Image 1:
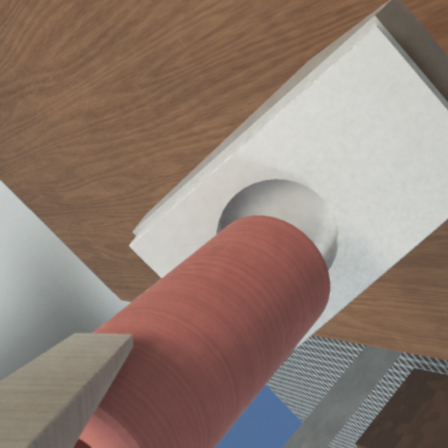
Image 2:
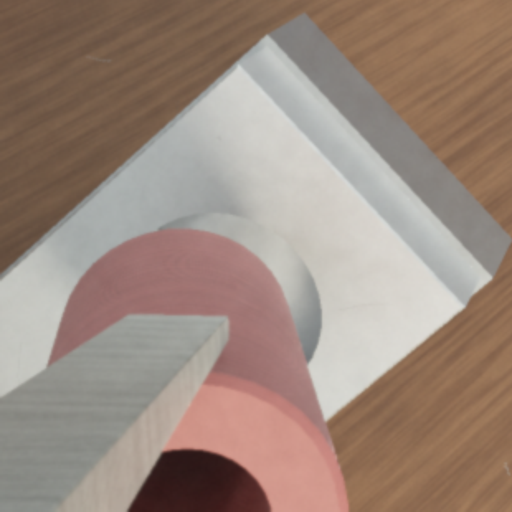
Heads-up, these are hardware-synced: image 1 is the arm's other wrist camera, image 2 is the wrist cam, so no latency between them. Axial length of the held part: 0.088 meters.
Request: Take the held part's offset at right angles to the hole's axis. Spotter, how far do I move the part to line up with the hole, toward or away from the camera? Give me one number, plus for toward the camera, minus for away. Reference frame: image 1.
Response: +4 mm
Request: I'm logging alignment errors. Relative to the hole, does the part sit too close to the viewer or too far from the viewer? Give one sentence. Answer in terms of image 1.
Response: It sits too far from the viewer.
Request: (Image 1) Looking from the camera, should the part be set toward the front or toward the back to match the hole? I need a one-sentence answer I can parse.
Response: It should be set toward the front.
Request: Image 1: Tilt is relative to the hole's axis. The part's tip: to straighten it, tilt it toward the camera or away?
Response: Away, by 12°.
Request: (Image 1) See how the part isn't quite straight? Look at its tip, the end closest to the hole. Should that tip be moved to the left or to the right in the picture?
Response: Left
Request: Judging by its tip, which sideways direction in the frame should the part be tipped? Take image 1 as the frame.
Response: Left
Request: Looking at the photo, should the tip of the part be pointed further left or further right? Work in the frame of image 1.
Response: It should be pointed further left.
